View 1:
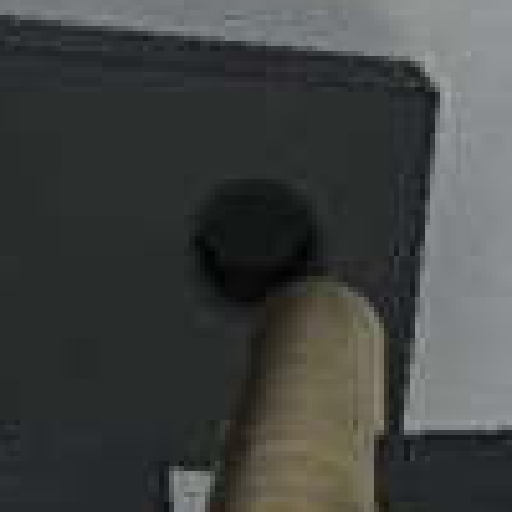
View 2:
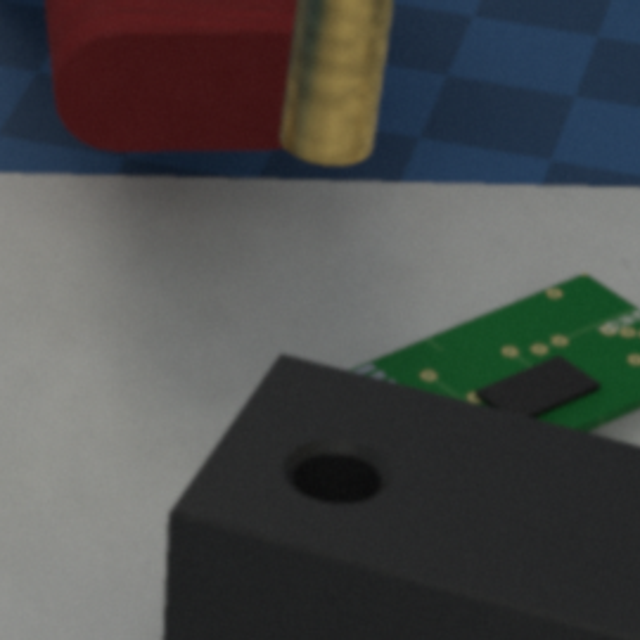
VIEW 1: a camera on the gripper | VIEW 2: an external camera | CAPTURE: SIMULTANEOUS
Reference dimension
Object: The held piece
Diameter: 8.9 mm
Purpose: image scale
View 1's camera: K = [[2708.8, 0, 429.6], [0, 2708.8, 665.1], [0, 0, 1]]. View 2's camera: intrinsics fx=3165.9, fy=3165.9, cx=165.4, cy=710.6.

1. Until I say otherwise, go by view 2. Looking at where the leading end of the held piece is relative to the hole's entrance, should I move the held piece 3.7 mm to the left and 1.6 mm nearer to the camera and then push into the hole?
No. That move goes the wrong way. Swing the held piece's rear end 3 deg to the left, pivoting on its tip. Move the held piece 3.7 mm to the right and 1.6 mm nearer to the camera. Then guide it straight in.
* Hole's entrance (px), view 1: [254, 250]
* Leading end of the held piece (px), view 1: [316, 345]
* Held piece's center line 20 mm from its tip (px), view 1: [307, 414]
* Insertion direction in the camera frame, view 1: [-0.06, -0.29, 0.96]
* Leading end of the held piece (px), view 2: [326, 140]
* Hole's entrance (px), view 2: [337, 471]
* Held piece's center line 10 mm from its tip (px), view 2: [339, 46]
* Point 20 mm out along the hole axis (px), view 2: [351, 306]
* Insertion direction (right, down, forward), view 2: [-0.03, 0.76, 0.65]
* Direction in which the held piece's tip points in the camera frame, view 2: [-0.09, 0.76, 0.64]
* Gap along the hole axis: 37.3 mm
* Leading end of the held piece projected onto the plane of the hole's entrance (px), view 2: [302, 459]
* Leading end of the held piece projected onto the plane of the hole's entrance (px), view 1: [304, 261]
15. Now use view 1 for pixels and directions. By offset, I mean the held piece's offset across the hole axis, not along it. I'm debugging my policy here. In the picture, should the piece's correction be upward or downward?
Upward
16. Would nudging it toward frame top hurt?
No
